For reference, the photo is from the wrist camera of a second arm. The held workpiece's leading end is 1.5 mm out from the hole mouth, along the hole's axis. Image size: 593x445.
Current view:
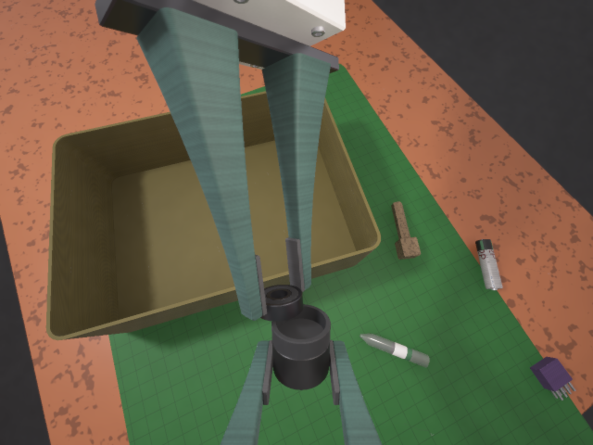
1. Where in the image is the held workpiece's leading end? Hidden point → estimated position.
(280, 308)

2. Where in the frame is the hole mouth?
(301, 321)

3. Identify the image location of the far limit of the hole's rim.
(299, 306)

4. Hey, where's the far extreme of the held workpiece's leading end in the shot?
(280, 297)

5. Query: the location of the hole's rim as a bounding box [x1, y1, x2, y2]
[276, 306, 326, 339]

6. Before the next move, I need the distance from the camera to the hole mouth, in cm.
12.2 cm

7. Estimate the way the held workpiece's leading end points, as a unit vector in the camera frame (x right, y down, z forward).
[0.06, 0.98, 0.17]

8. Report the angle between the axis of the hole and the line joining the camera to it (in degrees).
52.0 deg

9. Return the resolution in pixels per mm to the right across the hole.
2.3

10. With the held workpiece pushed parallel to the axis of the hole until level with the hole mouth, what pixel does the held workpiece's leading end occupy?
(280, 311)

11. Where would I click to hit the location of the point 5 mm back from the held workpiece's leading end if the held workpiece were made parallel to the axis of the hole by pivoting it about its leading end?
(279, 298)

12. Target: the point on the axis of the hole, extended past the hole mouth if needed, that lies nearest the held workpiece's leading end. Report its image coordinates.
(301, 318)

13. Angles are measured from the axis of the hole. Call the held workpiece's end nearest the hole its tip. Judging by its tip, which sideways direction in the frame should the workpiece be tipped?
Left

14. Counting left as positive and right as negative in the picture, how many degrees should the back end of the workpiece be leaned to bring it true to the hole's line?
-3.2°

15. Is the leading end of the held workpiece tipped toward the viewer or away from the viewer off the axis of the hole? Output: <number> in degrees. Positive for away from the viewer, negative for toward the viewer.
-6.8

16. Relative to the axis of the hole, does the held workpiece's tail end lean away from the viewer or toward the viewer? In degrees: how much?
away, 6.8 deg

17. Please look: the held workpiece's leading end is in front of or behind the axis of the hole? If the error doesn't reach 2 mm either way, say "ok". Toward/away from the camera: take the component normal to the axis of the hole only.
behind

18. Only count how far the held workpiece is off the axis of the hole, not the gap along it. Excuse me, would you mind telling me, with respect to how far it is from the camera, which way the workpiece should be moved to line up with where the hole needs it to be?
Nearer the camera

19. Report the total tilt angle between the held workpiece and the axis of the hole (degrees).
7.5 deg
